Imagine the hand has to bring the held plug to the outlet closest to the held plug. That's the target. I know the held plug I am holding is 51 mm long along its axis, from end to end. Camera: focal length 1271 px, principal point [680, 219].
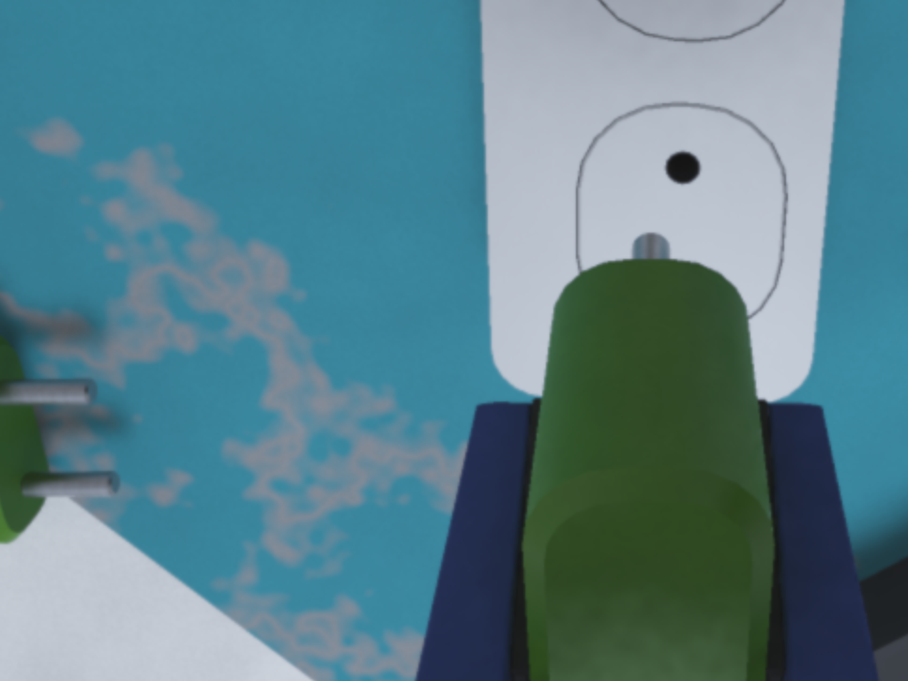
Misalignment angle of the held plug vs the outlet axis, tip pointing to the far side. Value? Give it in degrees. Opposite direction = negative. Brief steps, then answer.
Tip at [650, 317]
50 mm back along its center line: [648, 652]
If it were straight, that would be at [634, 615]
The difference has a component of 37.8 px to the far side
At about 9.51 px/mm, that's 37.8 / 9.51 = 4.0 mm
Its rear end leans asin(4.0 / 50) = 5° that way, so its tip points to the near side
Final answer: -5
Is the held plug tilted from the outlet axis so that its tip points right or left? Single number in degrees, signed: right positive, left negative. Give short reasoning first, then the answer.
Tip at [650, 317]
50 mm back along its center line: [648, 652]
If it were straight, that would be at [634, 615]
The difference has a component of 14.0 px right
At about 12.26 px/mm, that's 14.0 / 12.26 = 1.1 mm
Its rear end leans asin(1.1 / 50) = 1° that way, so its tip points left
Final answer: -1
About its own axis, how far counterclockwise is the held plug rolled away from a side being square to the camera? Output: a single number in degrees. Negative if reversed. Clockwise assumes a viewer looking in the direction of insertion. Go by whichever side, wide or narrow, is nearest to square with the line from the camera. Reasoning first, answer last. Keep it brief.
Across its tip, its midline runs from [632, 317] to [668, 317]
Square to the camera, that would run from [632, 317] to [668, 317]
So it's rolled about 0°
Final answer: 0
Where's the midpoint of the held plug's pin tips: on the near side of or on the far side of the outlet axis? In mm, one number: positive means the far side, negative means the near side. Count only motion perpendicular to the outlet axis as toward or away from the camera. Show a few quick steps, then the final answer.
Tip at [650, 317], outlet at [680, 226]
Gap along the axis ≈ 43.6 mm
Pushed straight in, it lands at [658, 175]
Its miss has a component of 50.4 px to the near side
Scale that way ≈ 6.14 px/mm
Offset = 50.4 / 6.14 = 8.2 mm
Final answer: -8.2
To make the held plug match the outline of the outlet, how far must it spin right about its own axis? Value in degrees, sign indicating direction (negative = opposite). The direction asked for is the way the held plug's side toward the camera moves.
1
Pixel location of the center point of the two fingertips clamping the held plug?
[649, 426]
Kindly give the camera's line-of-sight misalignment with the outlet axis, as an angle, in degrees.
25°
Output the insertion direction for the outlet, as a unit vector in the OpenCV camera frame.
[0.00, -0.41, 0.91]
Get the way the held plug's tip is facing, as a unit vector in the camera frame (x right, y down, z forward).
[-0.02, -0.48, 0.87]
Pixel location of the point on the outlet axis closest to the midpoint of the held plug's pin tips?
[679, 378]
